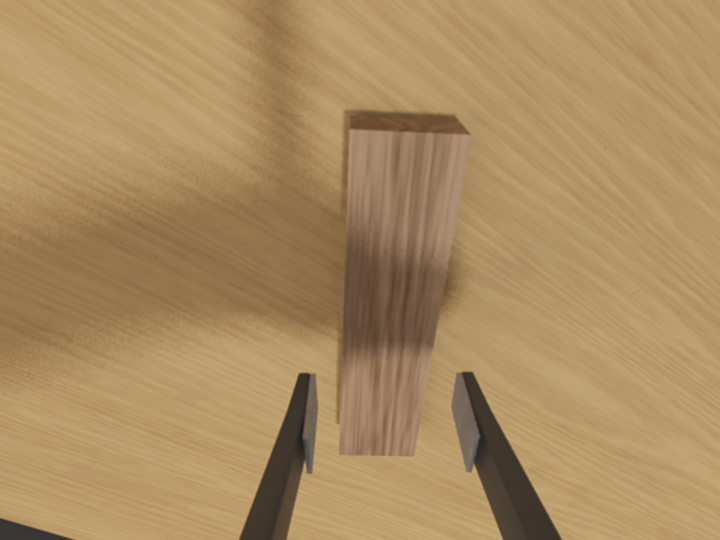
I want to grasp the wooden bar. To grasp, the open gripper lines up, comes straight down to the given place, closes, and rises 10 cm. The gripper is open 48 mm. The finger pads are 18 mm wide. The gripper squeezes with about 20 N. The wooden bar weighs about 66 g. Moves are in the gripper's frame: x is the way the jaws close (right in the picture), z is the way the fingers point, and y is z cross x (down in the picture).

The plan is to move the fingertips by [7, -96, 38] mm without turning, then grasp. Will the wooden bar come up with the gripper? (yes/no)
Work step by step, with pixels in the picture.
Open fingertips: [331, 77] and [486, 77]
Their height above the table: 8 mm
Way in: clear.
Between the pads: nothing. They close 4 mm to the side of it.
Answer: no

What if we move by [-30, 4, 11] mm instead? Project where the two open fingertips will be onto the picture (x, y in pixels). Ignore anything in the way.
[239, 375] and [366, 374]

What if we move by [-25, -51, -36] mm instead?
[180, 351] and [398, 349]
